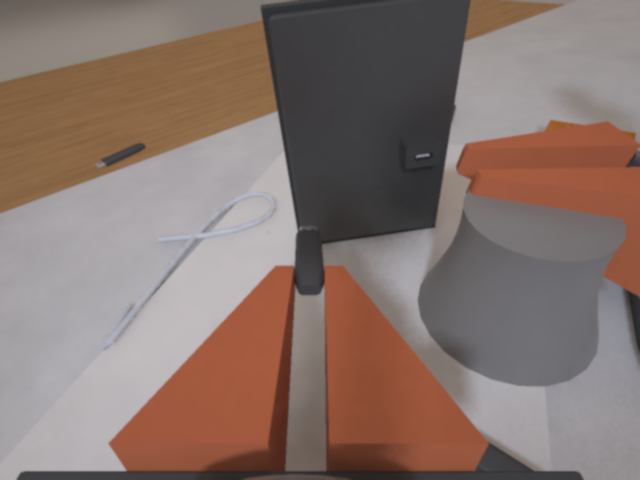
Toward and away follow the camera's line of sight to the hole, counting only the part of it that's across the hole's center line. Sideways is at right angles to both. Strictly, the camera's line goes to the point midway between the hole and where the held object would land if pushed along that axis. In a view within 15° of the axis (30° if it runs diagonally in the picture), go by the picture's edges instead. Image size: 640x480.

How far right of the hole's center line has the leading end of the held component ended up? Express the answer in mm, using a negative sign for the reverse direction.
-63
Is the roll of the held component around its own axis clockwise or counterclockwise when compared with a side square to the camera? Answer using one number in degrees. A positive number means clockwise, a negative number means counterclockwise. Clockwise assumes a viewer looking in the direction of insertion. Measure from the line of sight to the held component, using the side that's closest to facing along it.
0
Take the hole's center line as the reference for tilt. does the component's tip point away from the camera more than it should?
yes
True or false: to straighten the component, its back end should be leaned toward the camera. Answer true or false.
false
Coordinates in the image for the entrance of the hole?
(423, 156)
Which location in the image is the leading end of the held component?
(308, 228)
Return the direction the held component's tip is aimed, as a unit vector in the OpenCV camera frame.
[-0.04, -0.48, 0.87]
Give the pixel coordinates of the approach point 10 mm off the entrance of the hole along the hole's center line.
(430, 166)
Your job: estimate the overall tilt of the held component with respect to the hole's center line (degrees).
12°
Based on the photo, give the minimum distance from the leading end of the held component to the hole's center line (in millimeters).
63 mm
